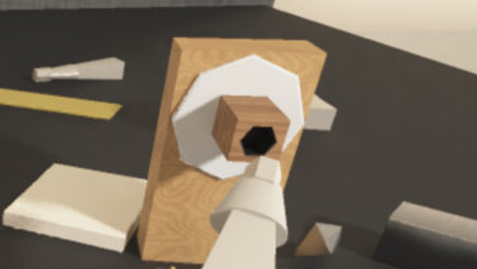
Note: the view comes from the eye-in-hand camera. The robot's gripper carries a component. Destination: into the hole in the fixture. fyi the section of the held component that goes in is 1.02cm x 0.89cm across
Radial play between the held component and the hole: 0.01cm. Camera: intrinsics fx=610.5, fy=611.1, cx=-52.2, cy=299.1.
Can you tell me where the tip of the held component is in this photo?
(263, 170)
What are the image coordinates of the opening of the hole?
(258, 141)
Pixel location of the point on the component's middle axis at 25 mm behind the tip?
(251, 212)
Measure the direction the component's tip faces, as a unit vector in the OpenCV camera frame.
[0.47, -0.60, 0.65]
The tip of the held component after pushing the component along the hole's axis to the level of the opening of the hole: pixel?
(251, 152)
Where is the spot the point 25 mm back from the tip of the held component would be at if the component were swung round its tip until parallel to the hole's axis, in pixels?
(288, 205)
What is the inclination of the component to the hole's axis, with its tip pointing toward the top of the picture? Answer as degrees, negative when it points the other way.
8
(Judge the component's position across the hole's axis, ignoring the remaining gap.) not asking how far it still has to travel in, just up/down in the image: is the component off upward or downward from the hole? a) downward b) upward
a
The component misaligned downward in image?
Yes
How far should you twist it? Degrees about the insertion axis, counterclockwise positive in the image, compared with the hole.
+8
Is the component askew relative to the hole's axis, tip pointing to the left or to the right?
right
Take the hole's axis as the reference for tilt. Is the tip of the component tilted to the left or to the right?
The tip is tilted to the right.
